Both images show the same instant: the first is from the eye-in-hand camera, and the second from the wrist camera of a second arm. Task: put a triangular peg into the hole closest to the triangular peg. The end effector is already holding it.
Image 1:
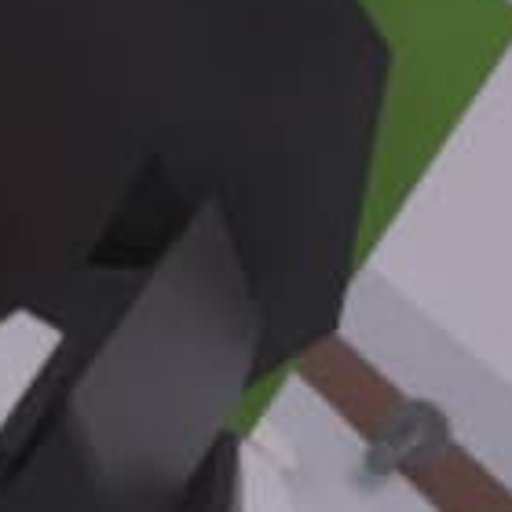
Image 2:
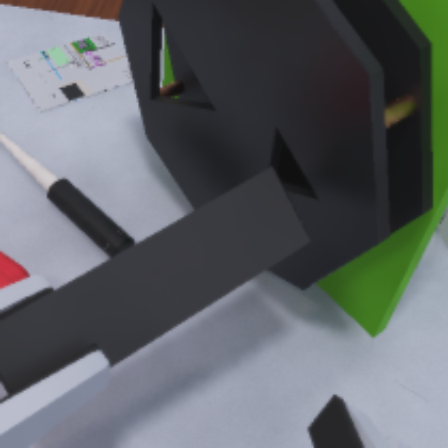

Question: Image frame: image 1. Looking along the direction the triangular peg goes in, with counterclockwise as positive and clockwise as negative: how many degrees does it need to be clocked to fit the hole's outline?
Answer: 8°

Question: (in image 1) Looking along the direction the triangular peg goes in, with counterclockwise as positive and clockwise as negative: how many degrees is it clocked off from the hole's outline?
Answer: -8°

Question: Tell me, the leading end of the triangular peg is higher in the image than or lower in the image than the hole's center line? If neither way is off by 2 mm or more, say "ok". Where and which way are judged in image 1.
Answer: Lower

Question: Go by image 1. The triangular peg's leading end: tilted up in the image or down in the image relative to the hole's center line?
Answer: Up

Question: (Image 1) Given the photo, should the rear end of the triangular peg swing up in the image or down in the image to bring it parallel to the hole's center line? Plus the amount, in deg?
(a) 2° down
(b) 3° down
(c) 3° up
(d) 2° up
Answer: c
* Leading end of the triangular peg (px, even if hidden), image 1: (200, 271)
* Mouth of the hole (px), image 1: (151, 233)
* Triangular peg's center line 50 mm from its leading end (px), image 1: (132, 389)
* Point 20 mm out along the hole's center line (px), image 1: (136, 259)
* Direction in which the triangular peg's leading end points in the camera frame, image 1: [0.05, -0.32, 0.95]
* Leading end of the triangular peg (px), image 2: (282, 205)
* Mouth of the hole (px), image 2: (285, 172)
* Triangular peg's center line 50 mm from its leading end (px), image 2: (124, 299)
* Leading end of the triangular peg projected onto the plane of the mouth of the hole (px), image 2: (309, 189)
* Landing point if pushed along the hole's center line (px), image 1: (204, 258)
